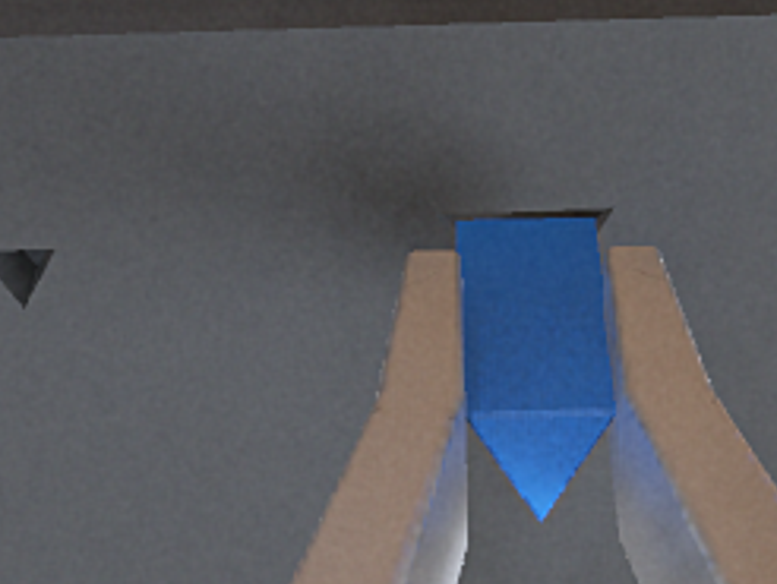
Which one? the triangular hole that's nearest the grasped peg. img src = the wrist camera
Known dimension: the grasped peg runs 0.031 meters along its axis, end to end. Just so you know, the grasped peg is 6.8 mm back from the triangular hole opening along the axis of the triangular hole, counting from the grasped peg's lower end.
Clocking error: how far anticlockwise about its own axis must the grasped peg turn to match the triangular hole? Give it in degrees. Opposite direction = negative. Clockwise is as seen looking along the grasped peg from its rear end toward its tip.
0.5
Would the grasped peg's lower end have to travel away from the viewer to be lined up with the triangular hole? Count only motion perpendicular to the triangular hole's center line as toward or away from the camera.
Yes
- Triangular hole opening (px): (525, 254)
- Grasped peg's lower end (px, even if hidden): (525, 251)
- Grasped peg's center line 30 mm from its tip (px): (540, 446)
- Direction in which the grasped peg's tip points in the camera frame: [-0.02, -0.51, 0.86]
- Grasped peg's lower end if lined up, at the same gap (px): (528, 292)
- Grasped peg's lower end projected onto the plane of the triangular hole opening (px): (522, 214)
